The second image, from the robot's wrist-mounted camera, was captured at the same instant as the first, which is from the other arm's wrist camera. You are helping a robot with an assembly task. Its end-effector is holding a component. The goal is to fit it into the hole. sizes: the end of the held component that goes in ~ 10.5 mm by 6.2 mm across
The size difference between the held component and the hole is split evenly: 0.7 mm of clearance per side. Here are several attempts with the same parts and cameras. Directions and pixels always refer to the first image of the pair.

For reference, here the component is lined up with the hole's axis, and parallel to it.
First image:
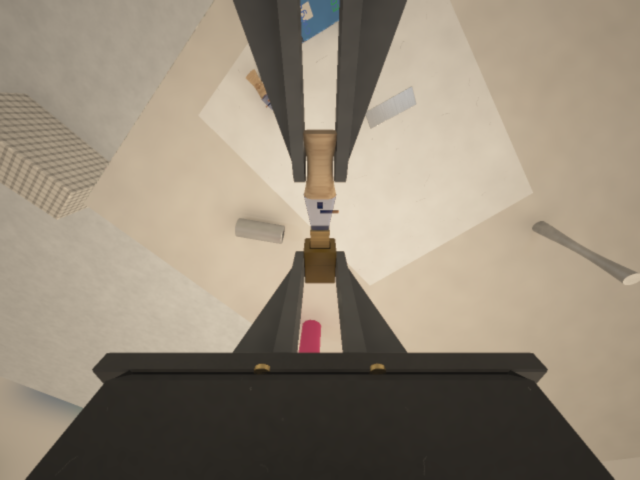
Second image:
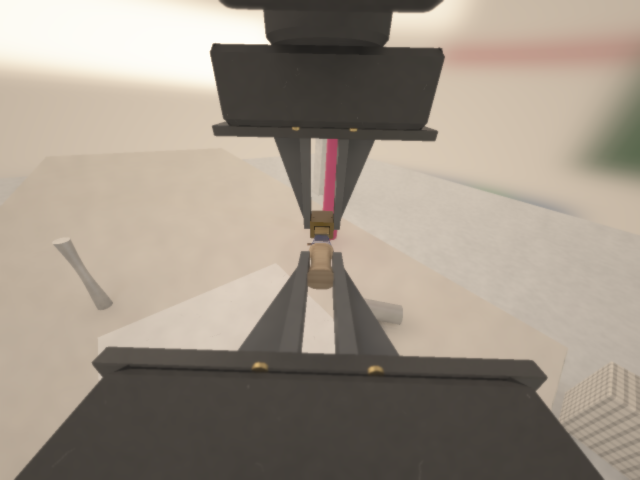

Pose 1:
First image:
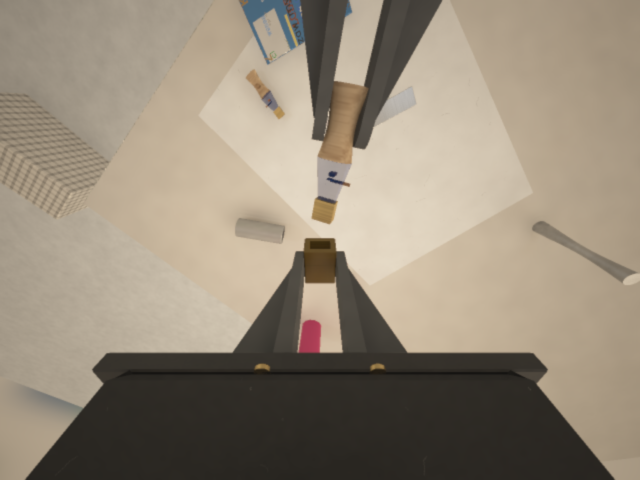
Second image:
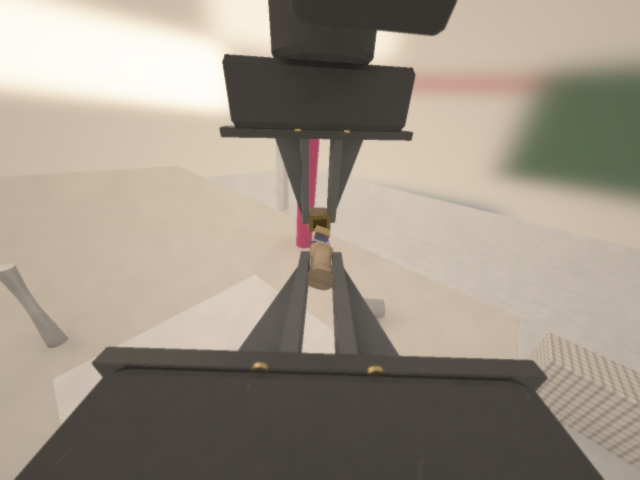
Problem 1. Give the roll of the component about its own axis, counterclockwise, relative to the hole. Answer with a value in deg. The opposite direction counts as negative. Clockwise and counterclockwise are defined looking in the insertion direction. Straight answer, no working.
-20
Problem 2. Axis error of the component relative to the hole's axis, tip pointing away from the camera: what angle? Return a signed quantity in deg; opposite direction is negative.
-4
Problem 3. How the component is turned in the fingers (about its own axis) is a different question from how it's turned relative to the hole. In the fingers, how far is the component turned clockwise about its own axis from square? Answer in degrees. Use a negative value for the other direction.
+20
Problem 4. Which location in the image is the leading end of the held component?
(322, 219)
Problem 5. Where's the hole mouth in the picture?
(320, 245)
